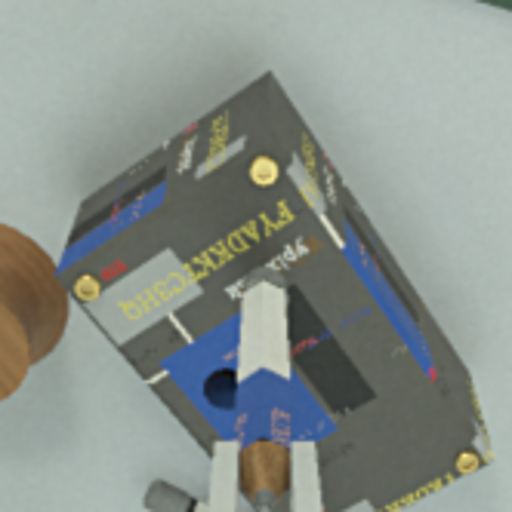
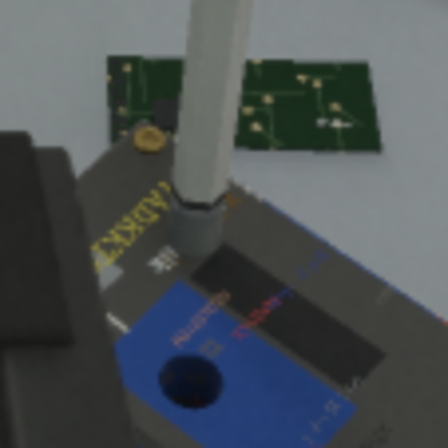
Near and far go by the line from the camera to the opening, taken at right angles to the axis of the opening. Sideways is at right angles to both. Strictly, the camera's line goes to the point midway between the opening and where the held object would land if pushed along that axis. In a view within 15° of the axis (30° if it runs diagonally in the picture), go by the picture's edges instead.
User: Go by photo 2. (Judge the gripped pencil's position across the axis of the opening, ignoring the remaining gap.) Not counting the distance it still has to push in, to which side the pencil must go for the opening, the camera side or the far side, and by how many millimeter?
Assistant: To the camera side, 27.8 mm.
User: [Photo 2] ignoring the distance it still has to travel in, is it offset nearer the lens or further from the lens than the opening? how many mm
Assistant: further from the lens, 27.8 mm
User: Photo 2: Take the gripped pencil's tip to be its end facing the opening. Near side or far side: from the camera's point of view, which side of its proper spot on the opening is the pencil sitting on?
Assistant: Far side
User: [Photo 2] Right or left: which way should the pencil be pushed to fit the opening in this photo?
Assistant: It should be pushed to the right.
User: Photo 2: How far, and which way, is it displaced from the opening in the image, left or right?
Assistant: 6.5 mm left
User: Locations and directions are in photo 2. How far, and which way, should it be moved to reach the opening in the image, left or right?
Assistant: 6.5 mm right
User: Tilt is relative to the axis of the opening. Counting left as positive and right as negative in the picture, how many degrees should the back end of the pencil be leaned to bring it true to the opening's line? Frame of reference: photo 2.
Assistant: -6°
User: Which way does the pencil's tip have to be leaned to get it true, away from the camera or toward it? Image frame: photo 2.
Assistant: Away
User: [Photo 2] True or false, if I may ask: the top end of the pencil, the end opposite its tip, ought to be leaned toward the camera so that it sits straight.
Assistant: True
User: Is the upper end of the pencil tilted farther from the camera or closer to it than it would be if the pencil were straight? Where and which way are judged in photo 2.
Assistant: farther
